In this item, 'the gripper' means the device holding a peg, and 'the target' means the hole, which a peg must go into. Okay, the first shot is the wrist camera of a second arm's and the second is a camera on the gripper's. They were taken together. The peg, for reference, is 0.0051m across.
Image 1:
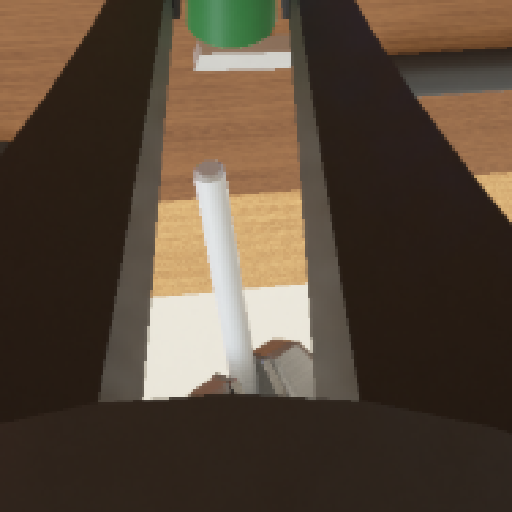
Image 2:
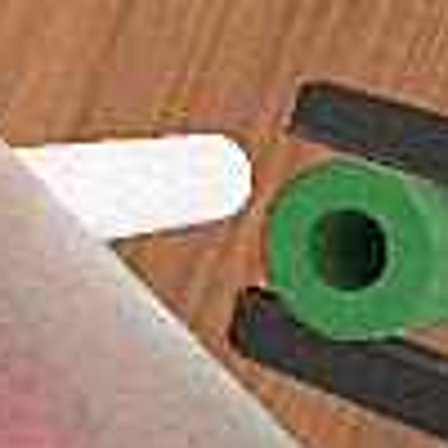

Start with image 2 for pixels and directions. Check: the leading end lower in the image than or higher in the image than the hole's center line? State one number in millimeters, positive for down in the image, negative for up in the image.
-4.2
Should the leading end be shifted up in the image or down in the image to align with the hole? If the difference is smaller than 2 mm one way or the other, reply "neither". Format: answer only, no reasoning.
down
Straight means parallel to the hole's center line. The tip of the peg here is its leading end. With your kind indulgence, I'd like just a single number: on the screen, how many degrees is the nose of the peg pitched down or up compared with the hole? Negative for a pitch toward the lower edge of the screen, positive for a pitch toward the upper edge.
+5°
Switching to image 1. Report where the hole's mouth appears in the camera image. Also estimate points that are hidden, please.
[231, 22]
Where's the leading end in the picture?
[208, 168]
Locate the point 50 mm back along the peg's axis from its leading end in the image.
[241, 364]
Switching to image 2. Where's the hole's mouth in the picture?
[347, 249]
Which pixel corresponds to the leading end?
[215, 176]
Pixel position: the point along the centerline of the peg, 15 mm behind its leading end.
[112, 189]
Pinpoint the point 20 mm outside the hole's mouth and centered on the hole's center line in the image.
[280, 247]
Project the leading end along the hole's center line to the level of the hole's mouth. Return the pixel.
[325, 192]
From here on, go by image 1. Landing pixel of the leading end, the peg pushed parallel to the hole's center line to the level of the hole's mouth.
[207, 12]
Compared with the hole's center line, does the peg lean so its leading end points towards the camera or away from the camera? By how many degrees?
towards, 4°
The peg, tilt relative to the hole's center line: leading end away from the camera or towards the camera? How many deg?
towards, 4°
